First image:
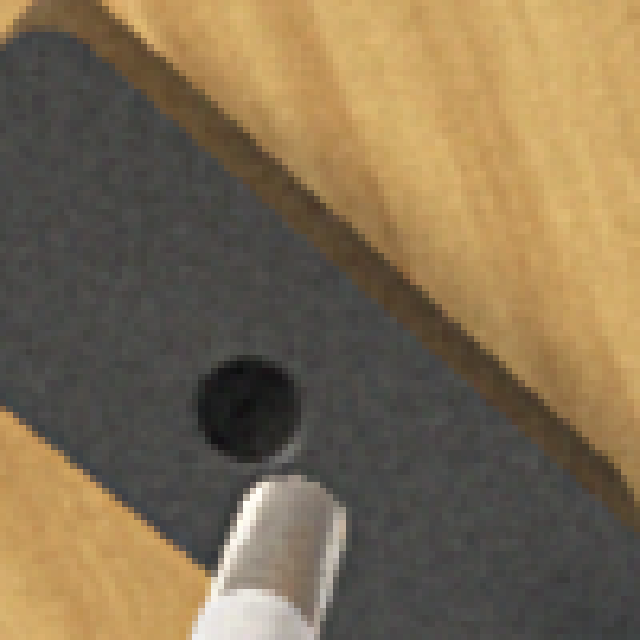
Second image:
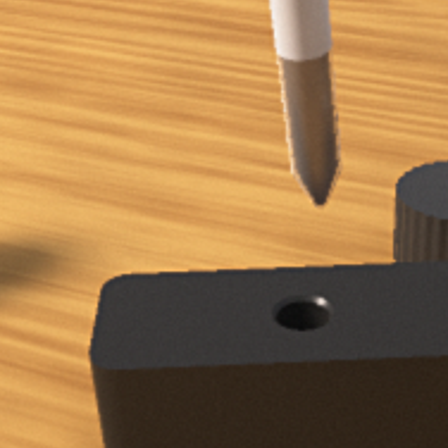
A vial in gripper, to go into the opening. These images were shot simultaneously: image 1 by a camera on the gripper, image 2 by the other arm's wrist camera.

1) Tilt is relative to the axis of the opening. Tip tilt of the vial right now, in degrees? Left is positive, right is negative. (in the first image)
-9.1°
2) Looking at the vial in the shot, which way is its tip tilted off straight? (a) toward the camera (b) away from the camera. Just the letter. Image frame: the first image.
a
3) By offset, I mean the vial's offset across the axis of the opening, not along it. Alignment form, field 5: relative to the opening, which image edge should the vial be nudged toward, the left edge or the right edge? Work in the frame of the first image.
Left edge
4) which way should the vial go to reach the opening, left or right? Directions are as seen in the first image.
left
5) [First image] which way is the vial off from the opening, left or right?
right
